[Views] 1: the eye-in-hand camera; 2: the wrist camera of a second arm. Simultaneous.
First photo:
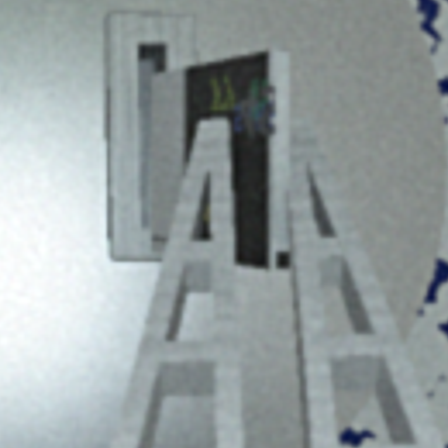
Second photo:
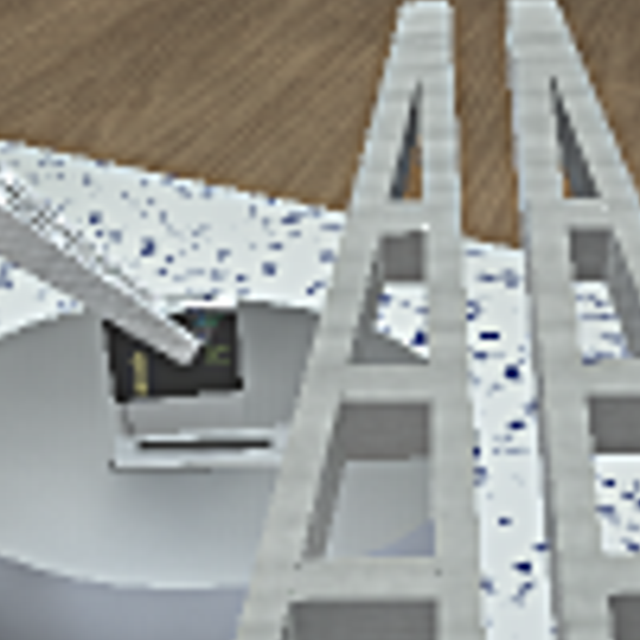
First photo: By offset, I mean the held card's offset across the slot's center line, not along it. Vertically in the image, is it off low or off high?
Low
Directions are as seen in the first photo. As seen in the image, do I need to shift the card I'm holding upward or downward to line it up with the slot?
upward
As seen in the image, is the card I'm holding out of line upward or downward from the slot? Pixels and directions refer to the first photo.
downward
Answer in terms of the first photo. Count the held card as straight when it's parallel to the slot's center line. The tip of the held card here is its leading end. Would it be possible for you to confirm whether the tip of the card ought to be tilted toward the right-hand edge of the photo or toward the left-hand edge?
It ought to be tilted toward the right-hand edge.
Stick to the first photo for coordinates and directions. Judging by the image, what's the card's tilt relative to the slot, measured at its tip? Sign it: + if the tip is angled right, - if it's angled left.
-16°
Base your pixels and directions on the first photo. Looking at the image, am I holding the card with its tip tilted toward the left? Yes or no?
Yes
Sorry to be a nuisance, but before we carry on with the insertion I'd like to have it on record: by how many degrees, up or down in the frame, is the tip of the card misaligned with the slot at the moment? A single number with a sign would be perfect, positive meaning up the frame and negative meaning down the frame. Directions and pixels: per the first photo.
+4°
